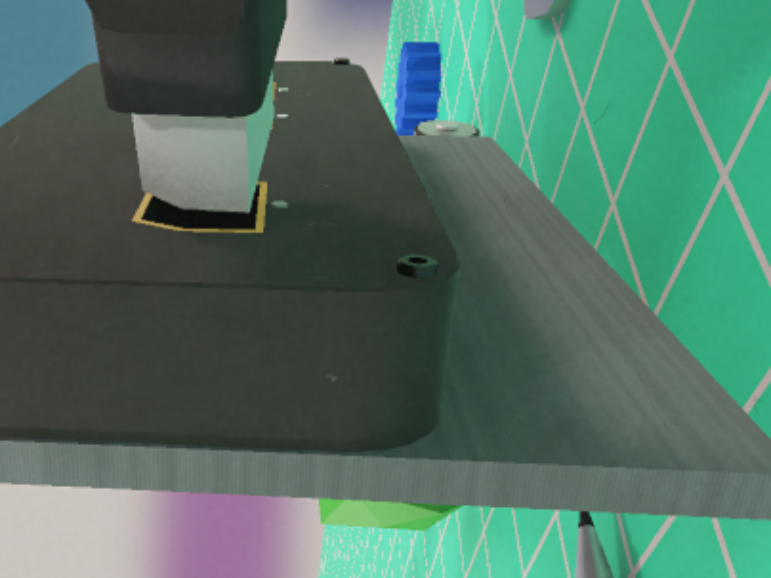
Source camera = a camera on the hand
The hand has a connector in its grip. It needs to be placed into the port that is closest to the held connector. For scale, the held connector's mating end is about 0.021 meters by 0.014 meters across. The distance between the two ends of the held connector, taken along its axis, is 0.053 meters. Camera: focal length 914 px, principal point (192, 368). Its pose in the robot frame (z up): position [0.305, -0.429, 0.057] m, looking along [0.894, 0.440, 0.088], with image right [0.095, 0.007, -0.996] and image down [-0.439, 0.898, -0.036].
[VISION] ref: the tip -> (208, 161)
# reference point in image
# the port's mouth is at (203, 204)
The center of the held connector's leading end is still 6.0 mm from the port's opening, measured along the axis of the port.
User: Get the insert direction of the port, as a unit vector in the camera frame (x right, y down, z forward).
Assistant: [0.01, 0.90, 0.44]
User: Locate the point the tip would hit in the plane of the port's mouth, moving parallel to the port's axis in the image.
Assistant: (208, 206)
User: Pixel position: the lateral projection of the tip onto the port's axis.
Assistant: (202, 159)
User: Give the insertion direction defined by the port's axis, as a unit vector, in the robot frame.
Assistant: [0.00, 1.00, 0.00]
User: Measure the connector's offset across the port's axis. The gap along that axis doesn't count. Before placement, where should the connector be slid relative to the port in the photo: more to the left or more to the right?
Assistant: It should be slid more to the left.
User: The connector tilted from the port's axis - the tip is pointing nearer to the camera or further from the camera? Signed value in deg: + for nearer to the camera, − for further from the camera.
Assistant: -20
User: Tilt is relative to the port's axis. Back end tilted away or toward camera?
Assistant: toward
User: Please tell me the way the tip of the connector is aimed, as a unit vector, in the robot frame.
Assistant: [0.35, 0.94, -0.03]
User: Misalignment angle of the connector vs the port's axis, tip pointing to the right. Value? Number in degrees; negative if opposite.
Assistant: 4
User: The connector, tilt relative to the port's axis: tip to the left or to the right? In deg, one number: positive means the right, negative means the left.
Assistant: 4
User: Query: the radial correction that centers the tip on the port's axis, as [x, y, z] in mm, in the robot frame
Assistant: [0.9, 0.0, 0.8]
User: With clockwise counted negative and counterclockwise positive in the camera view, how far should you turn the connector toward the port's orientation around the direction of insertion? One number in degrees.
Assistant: +7°
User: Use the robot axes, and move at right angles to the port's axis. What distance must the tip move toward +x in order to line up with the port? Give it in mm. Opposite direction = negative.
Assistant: 1
